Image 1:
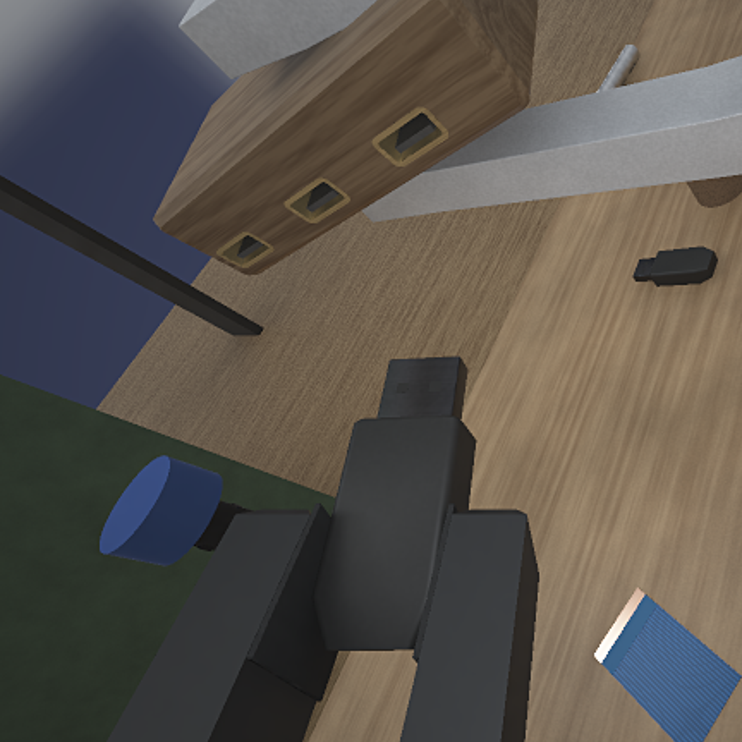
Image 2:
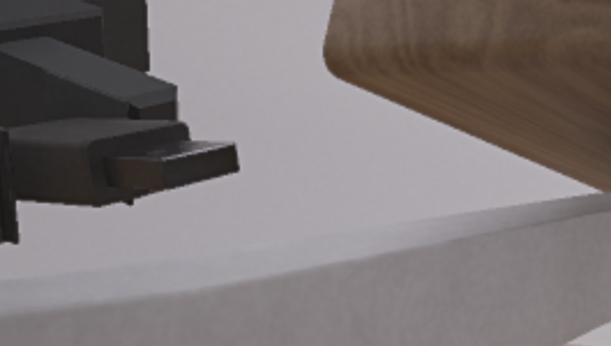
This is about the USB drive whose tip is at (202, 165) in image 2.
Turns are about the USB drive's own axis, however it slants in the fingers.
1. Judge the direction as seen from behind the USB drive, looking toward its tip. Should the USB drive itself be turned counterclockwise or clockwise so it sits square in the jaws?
Clockwise
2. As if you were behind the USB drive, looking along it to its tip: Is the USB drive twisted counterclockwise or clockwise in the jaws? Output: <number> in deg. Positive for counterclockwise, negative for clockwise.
4
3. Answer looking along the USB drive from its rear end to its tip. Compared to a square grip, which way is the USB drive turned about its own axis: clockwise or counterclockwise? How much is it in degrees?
4° counterclockwise
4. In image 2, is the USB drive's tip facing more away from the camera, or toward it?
Toward
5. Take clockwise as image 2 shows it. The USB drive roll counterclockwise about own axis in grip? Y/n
No
